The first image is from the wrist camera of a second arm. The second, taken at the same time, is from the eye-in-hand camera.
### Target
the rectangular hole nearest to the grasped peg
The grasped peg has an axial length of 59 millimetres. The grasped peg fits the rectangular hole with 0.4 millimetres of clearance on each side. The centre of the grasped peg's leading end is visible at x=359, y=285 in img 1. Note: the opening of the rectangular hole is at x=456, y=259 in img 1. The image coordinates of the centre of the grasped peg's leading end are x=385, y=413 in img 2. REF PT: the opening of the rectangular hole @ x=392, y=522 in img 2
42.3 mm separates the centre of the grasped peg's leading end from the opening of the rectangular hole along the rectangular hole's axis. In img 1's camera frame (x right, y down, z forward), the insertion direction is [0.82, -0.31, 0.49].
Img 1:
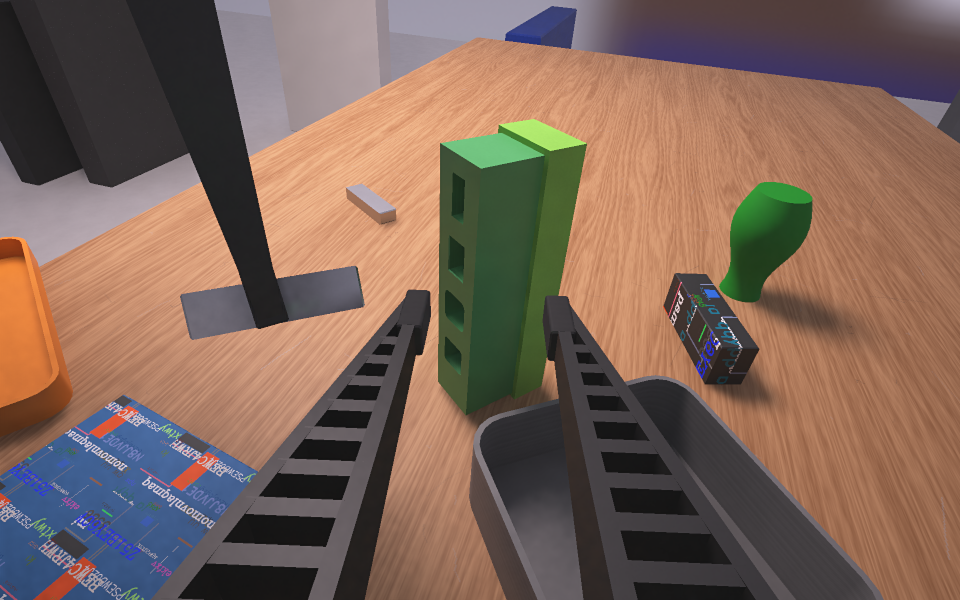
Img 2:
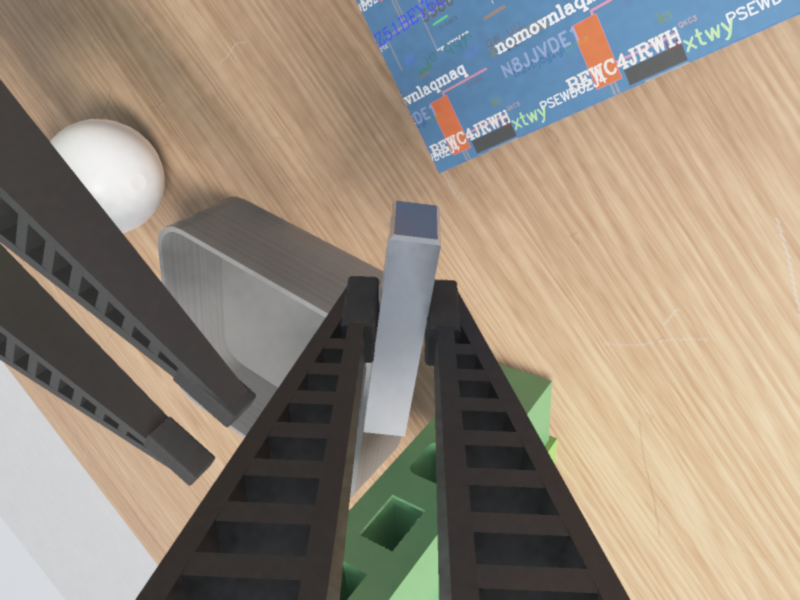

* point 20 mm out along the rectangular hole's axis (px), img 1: x=413, y=272
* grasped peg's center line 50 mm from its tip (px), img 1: x=215, y=311
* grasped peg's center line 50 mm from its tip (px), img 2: x=410, y=254
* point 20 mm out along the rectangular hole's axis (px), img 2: x=387, y=473
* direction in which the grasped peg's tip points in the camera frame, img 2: [-0.12, 0.79, 0.60]
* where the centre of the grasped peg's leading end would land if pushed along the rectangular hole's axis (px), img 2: x=396, y=524
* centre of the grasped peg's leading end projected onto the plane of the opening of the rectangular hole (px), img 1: x=454, y=257
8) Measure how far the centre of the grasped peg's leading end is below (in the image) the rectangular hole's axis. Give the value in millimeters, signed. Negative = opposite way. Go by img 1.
-0.9
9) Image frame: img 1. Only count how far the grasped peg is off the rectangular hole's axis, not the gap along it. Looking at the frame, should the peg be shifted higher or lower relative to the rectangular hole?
Lower
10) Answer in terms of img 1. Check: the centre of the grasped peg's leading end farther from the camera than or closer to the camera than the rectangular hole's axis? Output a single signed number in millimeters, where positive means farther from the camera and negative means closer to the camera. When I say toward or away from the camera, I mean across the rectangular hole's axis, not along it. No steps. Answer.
1.2
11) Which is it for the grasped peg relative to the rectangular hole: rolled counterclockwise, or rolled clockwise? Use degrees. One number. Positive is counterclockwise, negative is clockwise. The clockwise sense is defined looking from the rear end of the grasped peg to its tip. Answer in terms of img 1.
33
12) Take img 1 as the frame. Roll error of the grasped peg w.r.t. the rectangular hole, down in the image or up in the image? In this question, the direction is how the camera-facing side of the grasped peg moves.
up
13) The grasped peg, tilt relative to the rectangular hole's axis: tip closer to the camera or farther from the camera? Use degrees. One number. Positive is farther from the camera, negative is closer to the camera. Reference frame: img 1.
-11
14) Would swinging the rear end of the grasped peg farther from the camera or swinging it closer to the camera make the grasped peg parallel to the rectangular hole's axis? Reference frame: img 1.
closer
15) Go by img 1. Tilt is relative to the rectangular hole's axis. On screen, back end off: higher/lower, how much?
Higher, 7°
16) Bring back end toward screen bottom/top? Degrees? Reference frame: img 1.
Toward screen bottom, 7°
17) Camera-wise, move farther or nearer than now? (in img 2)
Farther
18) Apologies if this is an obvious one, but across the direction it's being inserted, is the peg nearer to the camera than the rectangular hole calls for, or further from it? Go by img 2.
nearer
